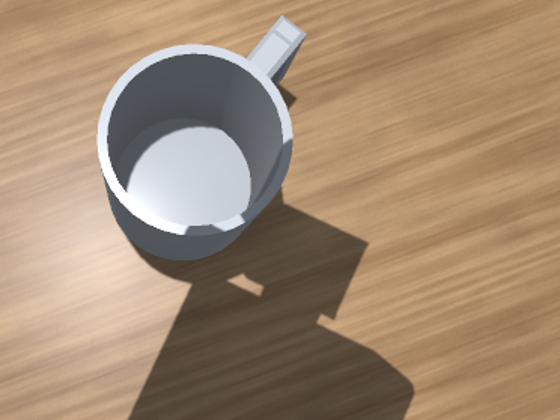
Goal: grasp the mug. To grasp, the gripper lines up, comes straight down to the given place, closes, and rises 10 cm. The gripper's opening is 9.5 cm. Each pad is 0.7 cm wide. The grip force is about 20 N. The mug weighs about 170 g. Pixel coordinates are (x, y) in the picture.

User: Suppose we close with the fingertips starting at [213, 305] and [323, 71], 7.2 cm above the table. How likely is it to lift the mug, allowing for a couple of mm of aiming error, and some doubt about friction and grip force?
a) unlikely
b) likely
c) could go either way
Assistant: a
